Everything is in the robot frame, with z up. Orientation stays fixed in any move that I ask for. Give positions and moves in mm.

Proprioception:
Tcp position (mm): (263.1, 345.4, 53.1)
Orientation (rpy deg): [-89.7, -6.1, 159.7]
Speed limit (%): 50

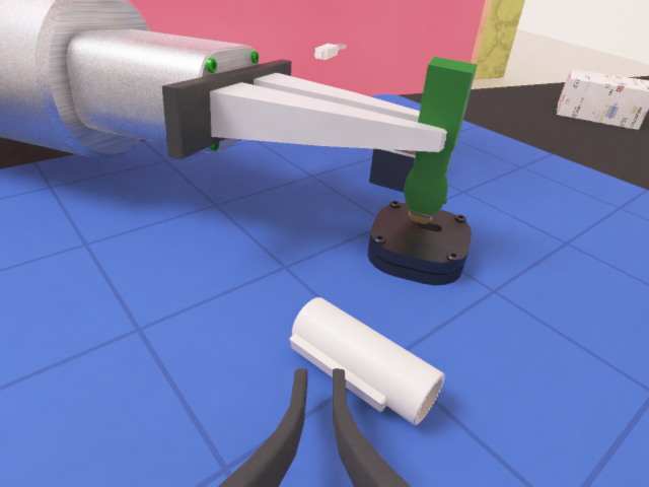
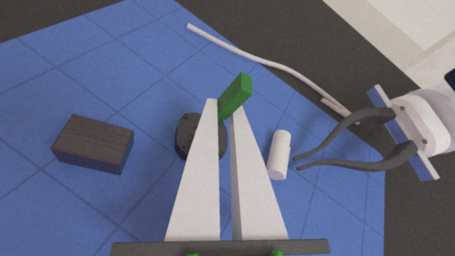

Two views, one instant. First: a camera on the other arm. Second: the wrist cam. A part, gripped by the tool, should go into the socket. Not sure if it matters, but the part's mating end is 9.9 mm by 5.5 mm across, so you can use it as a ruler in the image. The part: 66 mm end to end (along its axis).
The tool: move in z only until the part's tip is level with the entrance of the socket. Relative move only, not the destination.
(0.0, 0.0, -1.6)
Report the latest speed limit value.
50%
